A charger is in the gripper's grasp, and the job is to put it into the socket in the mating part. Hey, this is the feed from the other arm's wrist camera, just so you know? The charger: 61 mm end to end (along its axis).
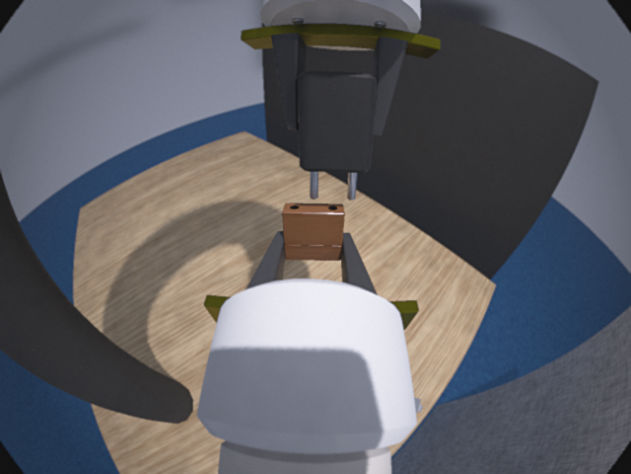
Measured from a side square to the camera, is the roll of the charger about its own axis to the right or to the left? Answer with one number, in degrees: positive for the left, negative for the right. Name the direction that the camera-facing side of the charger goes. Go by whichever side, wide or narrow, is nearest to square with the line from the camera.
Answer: -4
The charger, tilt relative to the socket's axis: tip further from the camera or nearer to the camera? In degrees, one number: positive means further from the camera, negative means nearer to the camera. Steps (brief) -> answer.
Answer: If it were straight, the charger would be seen about 67° from end-on
It's seen about 67° from end-on
Its tail end leans 67 - 67 = 0°
Final answer: 0
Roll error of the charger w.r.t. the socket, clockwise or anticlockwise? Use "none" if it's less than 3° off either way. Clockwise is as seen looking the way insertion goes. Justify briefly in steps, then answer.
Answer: Across its tip, its midline runs from (309, 198) to (355, 199)
Matched to the socket, that would run from (309, 198) to (355, 199)
So it's rolled about 0°
Final answer: none
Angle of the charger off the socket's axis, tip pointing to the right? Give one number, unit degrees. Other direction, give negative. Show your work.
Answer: Tip at (332, 198)
50 mm back along its center line: (336, 97)
If it were straight, that would be at (336, 97)
The difference has a component of 0.5 px to the left
At about 2.26 px/mm, that's 0.5 / 2.26 = 0.2 mm
Its tail end leans asin(0.2 / 50) = 0° that way
Final answer: 0
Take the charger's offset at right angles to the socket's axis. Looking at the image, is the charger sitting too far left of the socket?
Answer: No
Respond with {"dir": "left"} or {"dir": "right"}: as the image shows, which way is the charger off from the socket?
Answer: {"dir": "right"}
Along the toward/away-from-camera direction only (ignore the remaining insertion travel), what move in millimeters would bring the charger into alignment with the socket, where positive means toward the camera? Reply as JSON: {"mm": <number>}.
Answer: {"mm": 5.8}
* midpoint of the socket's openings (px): (313, 207)
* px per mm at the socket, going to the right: 2.0
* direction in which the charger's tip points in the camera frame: [-0.01, 0.84, 0.54]
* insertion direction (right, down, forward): [-0.01, 0.84, 0.55]
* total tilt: 0°
